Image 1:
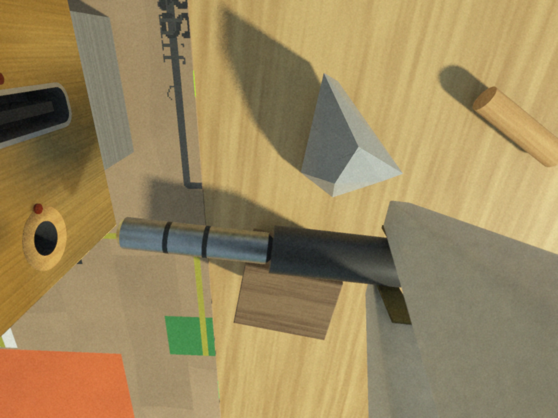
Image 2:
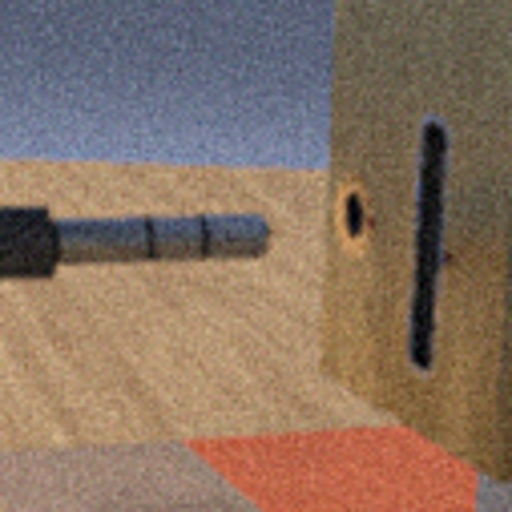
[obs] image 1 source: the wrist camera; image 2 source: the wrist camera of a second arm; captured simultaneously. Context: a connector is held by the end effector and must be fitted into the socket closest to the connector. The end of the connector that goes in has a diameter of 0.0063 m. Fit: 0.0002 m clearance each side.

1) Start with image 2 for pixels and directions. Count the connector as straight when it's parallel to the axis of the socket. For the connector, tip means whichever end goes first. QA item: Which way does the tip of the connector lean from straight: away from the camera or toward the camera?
The tip leans 9° toward the camera.

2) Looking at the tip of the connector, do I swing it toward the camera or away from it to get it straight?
Away

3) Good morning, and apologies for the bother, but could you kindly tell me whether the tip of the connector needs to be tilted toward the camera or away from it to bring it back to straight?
Away

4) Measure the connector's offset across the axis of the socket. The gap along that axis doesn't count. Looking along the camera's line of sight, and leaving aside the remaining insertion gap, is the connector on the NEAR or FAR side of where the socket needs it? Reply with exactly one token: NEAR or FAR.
FAR

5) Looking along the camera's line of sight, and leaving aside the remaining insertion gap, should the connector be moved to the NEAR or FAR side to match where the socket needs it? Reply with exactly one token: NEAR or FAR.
NEAR

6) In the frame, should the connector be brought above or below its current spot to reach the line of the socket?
Above

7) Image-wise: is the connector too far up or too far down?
Too far down

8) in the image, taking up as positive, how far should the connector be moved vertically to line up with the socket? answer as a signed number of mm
+2.8 mm
